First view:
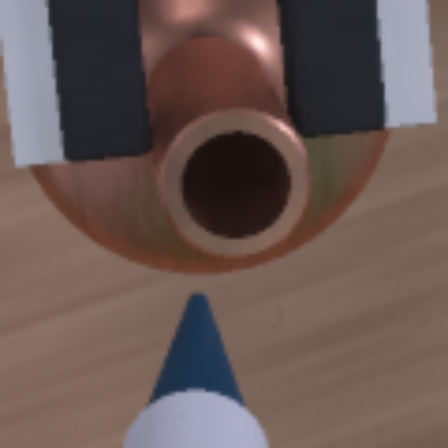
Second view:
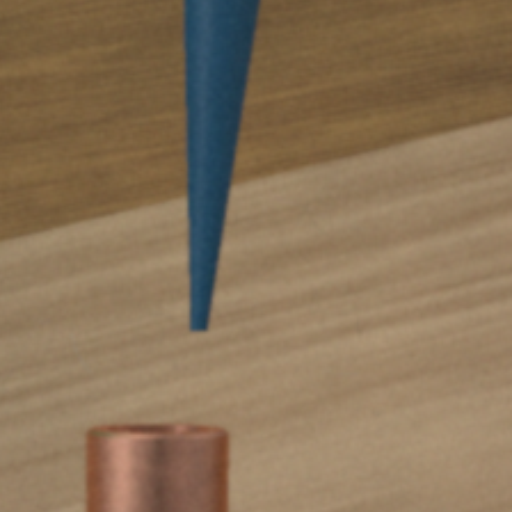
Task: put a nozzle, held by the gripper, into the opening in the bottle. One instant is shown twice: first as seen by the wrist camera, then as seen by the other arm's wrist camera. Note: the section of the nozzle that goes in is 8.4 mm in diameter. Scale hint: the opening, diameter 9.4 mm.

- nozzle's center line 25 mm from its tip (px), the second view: (217, 68)
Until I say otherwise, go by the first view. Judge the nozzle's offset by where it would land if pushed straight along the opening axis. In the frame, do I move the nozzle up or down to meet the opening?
up
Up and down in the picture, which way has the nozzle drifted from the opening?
Down
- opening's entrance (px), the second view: (157, 428)
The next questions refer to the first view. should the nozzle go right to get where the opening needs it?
yes
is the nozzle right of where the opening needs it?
no
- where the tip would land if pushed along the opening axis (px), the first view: (192, 274)
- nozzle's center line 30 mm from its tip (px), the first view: (196, 418)
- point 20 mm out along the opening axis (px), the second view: (158, 209)
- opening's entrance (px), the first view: (235, 185)
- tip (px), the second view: (198, 331)
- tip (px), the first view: (197, 302)
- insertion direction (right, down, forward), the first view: [0.00, -0.26, 0.97]
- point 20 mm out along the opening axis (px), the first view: (255, 243)
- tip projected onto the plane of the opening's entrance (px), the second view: (198, 422)
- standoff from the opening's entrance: 9 mm
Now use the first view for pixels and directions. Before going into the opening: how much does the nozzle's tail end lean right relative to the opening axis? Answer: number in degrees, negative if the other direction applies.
-3
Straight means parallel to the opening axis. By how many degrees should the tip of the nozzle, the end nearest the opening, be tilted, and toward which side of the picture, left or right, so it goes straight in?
3° to the left
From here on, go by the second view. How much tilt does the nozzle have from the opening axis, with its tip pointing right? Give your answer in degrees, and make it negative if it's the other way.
-3
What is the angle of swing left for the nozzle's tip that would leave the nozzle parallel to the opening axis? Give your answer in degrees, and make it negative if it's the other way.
-3
